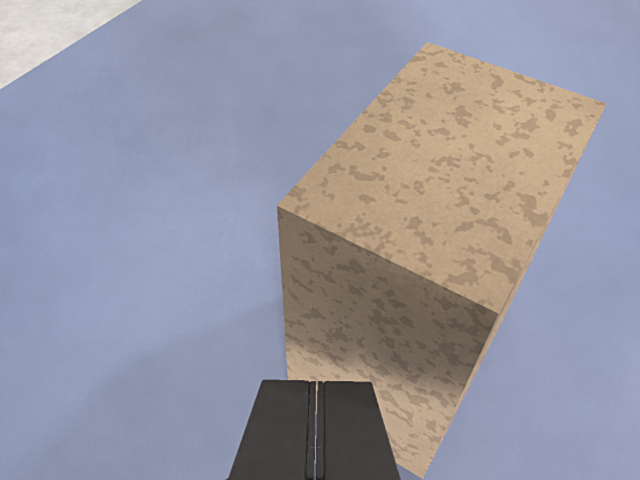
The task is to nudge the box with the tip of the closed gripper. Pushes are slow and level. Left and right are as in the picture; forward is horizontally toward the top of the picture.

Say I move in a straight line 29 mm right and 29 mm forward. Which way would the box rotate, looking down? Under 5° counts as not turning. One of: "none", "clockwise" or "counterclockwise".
counterclockwise
